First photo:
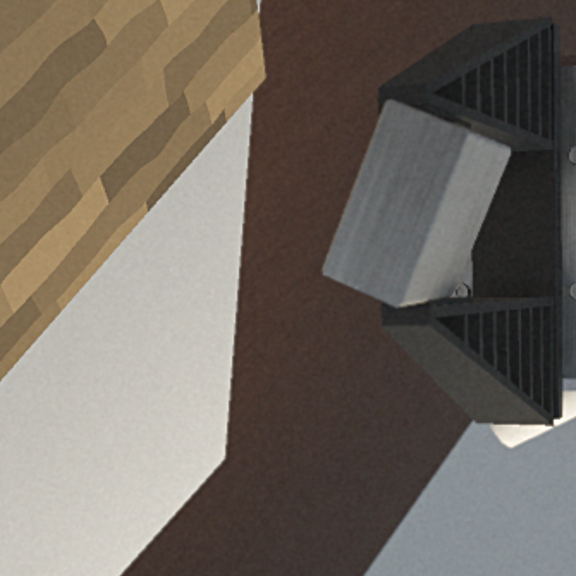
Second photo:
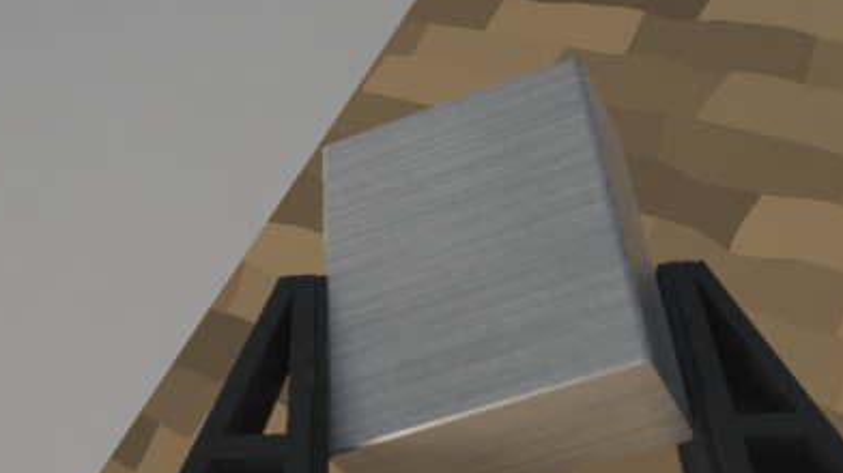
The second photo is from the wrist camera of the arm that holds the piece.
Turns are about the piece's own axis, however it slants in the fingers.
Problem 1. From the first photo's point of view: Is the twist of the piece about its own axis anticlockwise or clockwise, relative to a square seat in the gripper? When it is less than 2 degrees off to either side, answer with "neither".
clockwise
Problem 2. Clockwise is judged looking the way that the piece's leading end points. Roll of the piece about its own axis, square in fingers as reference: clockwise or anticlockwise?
anticlockwise
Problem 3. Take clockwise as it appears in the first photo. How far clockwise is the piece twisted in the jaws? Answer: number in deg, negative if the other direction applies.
24
